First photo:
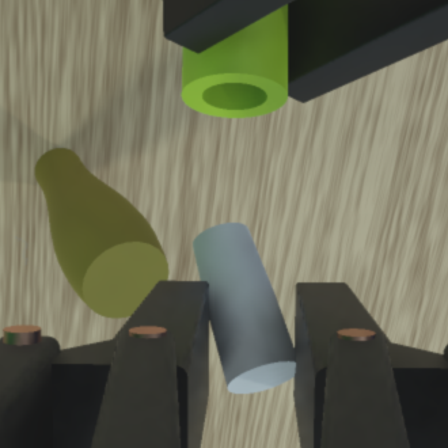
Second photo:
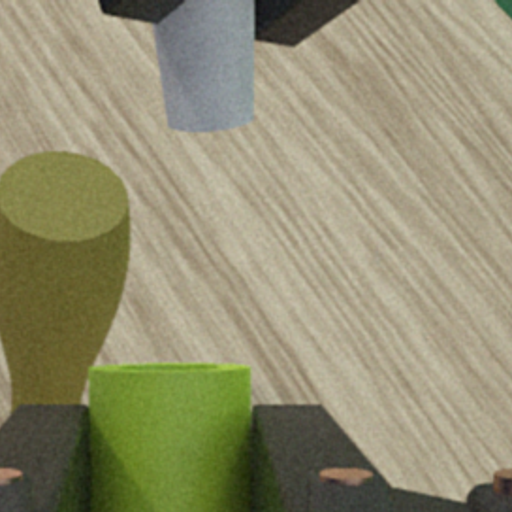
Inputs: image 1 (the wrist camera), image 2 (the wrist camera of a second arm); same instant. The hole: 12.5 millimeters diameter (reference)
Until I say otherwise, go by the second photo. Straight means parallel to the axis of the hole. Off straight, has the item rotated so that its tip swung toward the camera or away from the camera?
Away from the camera
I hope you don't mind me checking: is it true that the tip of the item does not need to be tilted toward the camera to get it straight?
No
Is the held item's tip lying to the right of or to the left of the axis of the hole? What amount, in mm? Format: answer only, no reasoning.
right, 5 mm
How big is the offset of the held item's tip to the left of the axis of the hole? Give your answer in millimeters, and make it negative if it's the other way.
-5
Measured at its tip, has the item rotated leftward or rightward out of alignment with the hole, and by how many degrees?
Rightward, 4°
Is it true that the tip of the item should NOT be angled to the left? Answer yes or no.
no
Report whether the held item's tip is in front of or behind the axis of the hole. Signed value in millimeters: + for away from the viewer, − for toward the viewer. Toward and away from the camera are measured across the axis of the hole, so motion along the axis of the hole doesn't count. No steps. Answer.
-2
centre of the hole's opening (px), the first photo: [234, 96]
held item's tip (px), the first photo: [220, 237]
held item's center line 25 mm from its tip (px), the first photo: [260, 363]
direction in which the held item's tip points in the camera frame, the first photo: [-0.28, -0.88, 0.39]
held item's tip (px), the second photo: [210, 121]
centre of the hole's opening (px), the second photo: [169, 367]
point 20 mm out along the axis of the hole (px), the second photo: [168, 204]
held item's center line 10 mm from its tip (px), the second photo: [204, 36]
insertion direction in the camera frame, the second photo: [0.01, 0.99, 0.12]
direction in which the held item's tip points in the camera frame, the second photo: [0.09, 0.90, 0.43]
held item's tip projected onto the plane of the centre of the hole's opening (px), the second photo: [211, 367]
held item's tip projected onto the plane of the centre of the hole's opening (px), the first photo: [223, 84]
